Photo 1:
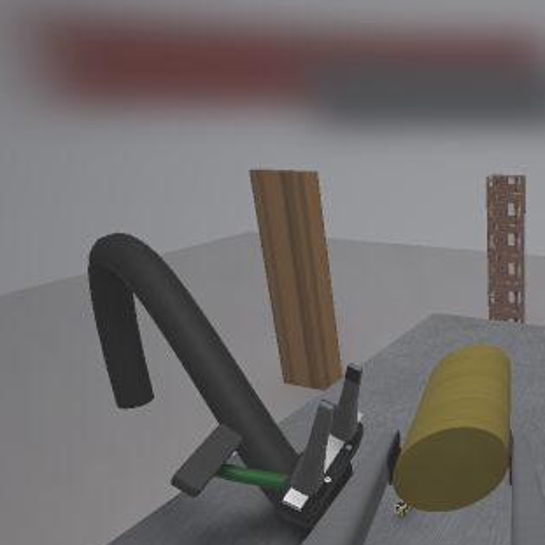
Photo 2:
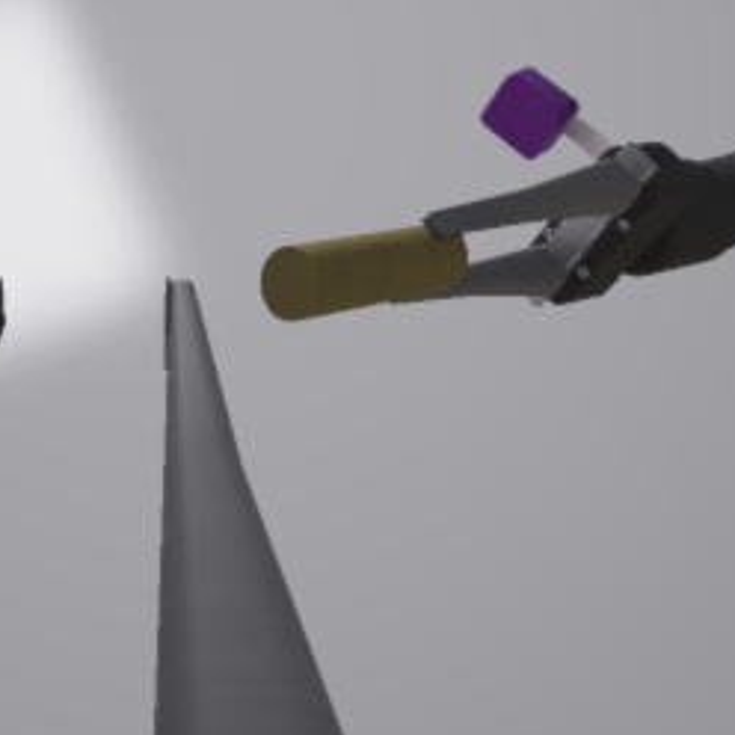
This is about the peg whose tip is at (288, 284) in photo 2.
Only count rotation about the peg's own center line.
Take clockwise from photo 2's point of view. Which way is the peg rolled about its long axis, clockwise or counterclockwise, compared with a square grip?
clockwise
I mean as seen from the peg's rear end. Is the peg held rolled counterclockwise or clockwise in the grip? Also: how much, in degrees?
26° counterclockwise
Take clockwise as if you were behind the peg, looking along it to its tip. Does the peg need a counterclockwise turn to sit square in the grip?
no
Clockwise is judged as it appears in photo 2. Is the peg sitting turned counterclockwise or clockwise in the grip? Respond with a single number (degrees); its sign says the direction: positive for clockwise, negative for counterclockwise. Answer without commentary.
+26
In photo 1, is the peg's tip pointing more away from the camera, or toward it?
away
